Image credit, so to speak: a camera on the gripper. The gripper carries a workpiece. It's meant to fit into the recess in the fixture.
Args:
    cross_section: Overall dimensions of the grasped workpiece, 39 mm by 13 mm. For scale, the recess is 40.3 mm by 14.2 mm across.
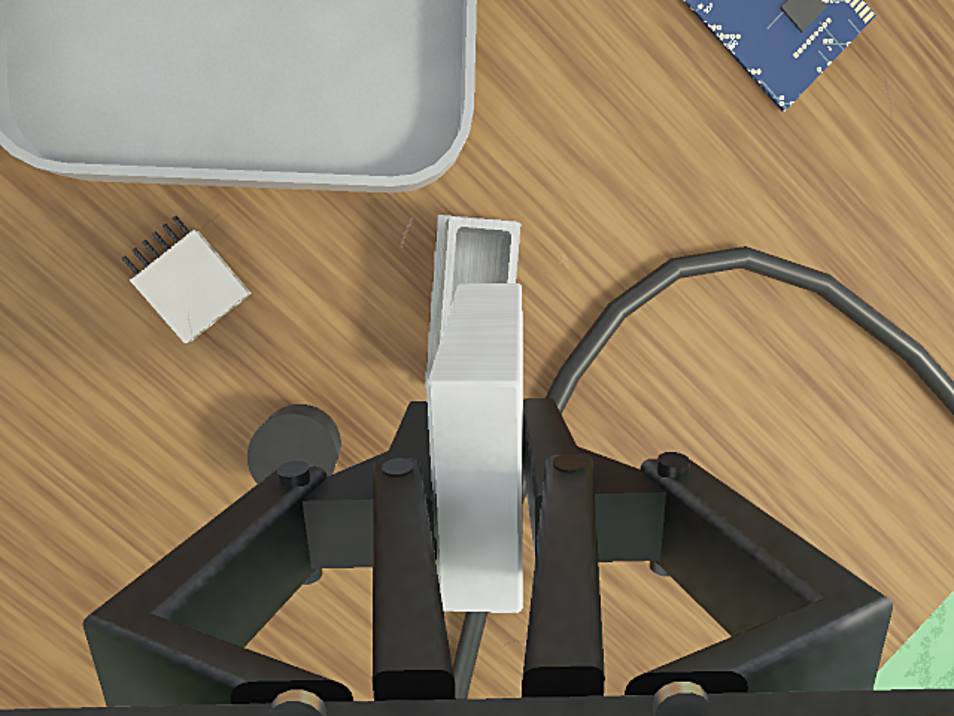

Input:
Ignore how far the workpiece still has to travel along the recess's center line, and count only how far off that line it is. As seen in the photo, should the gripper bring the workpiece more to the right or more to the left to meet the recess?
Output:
It should bring it more to the right.
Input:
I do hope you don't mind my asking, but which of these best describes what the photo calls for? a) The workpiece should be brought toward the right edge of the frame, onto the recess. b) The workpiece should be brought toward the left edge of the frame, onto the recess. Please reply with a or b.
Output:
a
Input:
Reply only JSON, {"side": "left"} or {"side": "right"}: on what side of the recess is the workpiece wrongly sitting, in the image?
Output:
{"side": "left"}
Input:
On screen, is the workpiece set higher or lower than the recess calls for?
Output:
lower
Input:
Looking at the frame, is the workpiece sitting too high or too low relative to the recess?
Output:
Too low
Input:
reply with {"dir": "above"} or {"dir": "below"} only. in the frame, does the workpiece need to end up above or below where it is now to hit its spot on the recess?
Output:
{"dir": "above"}
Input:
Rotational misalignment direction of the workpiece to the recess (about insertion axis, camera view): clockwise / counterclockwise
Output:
counterclockwise
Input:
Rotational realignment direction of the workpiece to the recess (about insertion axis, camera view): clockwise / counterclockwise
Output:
clockwise
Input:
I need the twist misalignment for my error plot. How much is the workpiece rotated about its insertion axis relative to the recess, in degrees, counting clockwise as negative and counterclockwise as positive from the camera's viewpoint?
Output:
6°
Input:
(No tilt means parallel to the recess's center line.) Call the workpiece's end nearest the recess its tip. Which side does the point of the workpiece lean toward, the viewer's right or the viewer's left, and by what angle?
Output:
The viewer's right, 9°
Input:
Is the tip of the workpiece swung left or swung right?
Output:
It's swung right.
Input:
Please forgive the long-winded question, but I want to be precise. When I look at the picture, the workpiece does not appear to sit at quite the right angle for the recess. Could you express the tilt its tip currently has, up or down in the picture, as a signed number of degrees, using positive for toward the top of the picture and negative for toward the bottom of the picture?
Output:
+16°
